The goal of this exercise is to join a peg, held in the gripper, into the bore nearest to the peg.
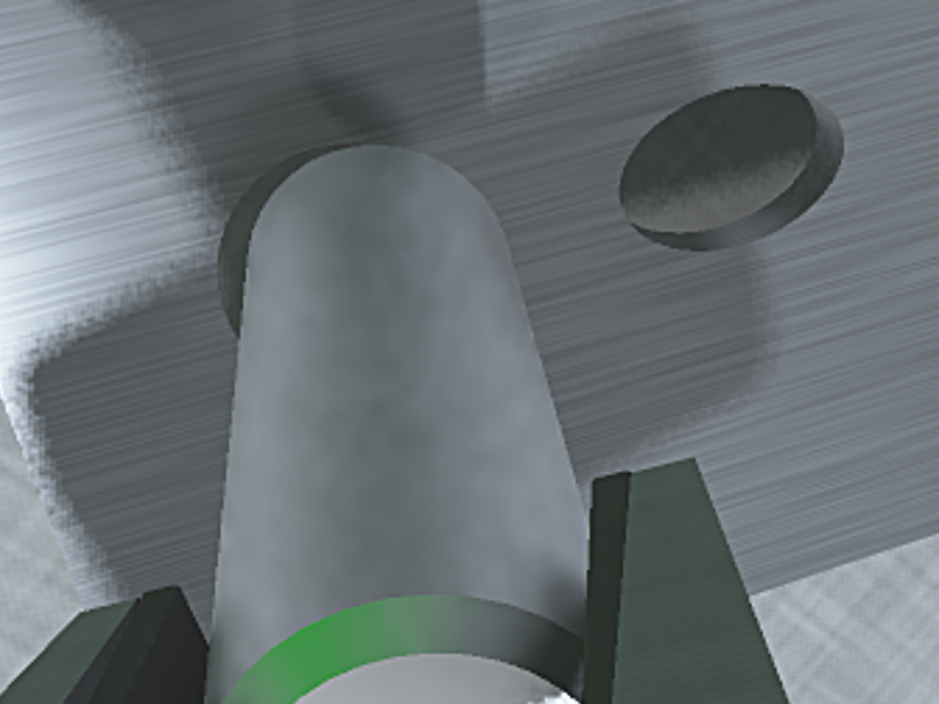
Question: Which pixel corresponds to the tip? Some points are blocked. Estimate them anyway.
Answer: (380, 268)
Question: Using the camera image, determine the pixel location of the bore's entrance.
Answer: (346, 272)
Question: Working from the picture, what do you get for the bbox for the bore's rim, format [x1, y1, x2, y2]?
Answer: [218, 144, 468, 390]
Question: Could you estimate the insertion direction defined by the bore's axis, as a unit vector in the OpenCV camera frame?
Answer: [-0.38, -0.50, 0.78]
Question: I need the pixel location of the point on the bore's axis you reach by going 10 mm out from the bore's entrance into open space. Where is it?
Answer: (376, 314)
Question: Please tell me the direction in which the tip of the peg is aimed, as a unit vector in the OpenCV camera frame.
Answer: [-0.17, -0.53, 0.83]
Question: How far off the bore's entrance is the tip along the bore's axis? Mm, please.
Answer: 9.5 mm
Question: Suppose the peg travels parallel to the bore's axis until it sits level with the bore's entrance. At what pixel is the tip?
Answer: (351, 229)
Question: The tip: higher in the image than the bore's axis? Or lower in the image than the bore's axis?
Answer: Higher
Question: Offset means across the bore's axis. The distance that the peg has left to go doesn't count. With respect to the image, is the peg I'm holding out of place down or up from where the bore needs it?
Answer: up
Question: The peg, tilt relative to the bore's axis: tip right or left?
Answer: Right
